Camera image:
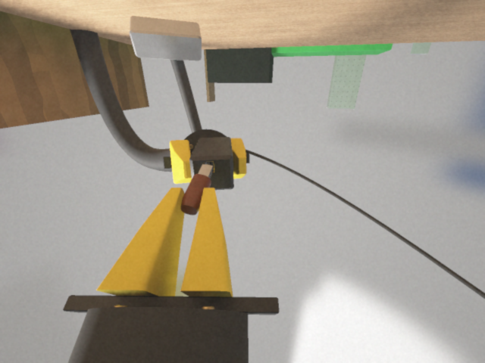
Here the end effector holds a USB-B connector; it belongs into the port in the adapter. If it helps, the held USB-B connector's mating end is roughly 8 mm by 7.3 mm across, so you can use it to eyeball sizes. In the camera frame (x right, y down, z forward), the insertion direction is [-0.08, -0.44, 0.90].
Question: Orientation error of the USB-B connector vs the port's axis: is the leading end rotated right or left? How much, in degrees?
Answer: 9.2 degrees right
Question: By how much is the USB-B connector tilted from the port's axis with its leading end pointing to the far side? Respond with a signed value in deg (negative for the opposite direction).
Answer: -22.1
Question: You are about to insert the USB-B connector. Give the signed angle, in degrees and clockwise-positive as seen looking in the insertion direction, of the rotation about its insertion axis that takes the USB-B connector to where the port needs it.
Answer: -11.4°
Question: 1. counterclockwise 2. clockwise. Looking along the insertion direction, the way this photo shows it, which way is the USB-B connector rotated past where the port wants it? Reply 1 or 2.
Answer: 2
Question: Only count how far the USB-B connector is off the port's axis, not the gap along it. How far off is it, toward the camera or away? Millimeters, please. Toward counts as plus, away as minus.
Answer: +1.9 mm
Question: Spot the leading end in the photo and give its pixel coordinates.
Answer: (207, 168)
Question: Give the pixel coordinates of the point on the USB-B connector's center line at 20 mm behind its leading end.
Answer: (198, 188)
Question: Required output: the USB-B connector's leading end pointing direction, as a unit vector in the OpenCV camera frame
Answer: [0.17, -0.70, 0.70]
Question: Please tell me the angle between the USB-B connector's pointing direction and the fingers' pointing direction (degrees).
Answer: 13.3
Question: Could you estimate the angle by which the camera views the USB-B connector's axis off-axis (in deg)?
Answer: 45.6
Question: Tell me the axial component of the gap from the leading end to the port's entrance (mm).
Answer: 7.8
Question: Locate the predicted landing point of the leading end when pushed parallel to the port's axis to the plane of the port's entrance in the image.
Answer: (208, 164)
